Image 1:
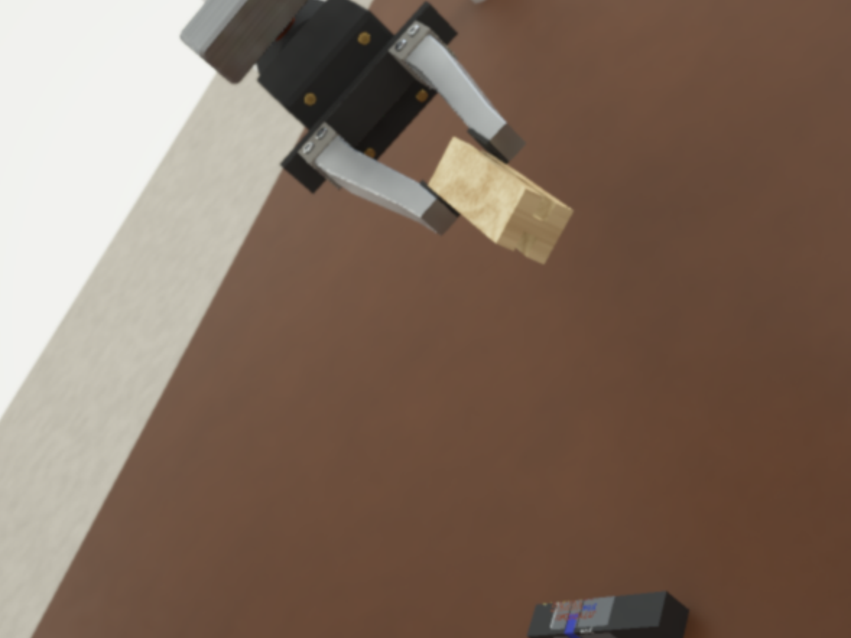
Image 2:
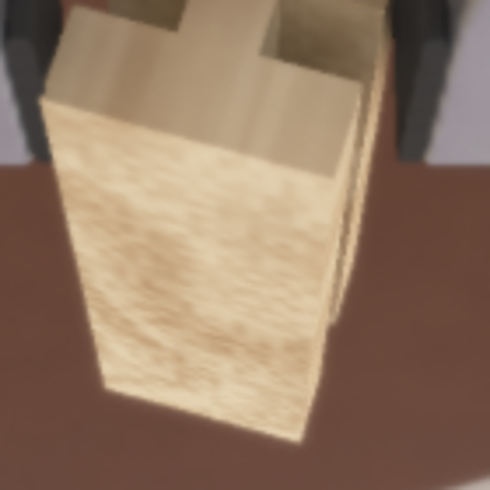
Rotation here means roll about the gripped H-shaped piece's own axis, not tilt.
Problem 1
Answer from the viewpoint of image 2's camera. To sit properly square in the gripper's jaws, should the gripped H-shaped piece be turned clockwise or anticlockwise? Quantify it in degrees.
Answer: 16.6° anticlockwise
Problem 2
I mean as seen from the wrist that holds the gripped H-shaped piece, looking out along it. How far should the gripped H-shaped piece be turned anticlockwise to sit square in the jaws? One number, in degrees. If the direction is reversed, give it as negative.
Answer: 16.6
